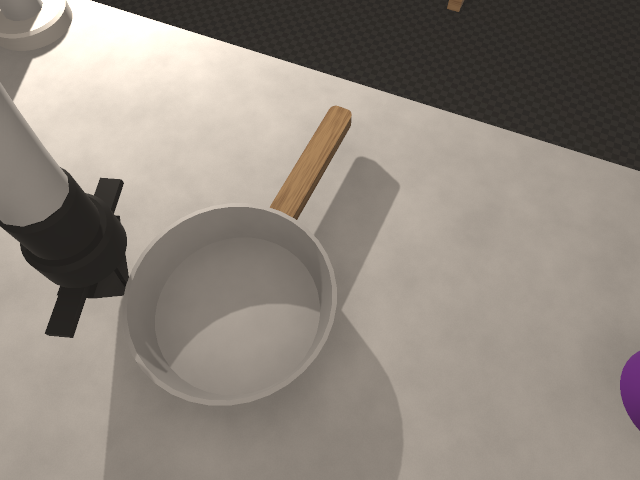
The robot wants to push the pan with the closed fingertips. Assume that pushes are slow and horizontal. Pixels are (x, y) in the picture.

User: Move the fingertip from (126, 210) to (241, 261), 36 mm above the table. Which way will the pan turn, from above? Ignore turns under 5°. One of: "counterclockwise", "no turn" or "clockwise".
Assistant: clockwise
